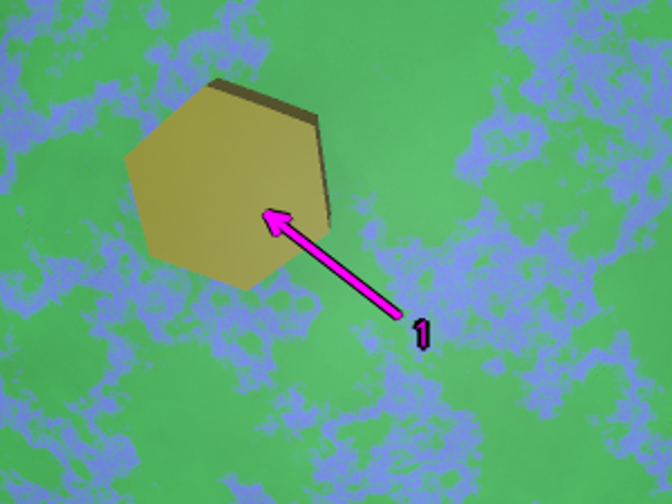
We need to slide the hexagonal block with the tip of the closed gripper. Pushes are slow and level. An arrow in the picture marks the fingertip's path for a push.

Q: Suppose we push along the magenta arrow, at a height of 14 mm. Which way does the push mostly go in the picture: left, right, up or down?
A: left

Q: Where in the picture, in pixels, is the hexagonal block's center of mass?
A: [231, 184]

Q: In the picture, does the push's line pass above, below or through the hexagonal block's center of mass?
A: Through it

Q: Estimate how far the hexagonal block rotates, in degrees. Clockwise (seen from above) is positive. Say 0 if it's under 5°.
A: 0
